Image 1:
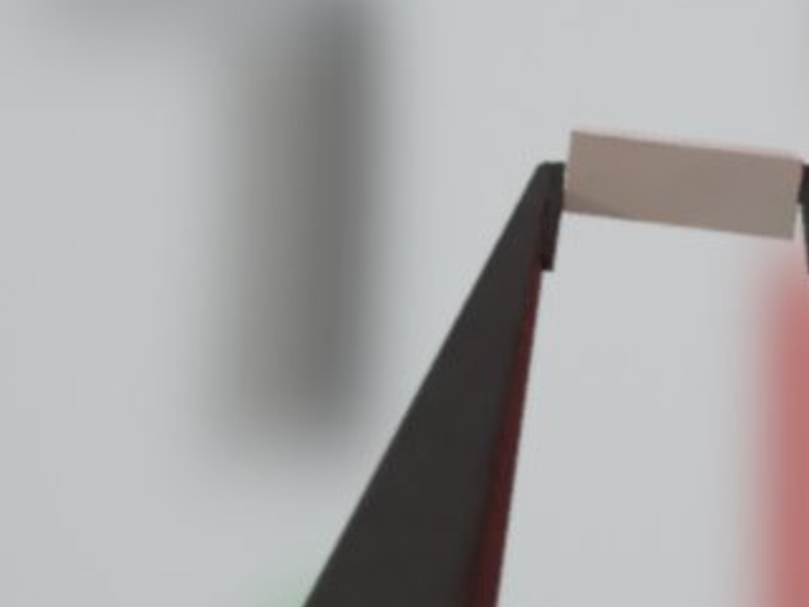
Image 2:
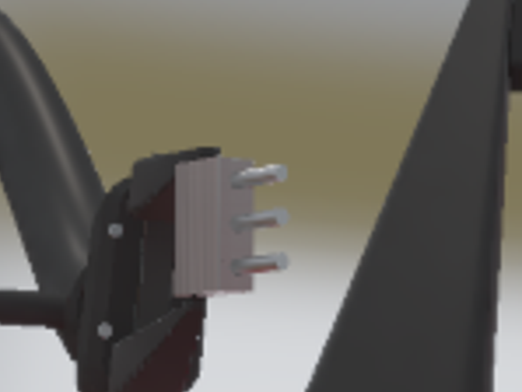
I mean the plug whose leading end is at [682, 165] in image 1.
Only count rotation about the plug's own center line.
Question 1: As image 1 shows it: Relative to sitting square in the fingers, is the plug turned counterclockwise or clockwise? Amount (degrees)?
7 degrees clockwise

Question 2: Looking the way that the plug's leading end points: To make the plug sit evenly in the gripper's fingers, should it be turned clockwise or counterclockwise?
Counterclockwise

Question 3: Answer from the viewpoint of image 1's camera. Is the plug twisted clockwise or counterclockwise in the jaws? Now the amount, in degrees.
7 degrees clockwise

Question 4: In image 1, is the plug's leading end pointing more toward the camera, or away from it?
Away
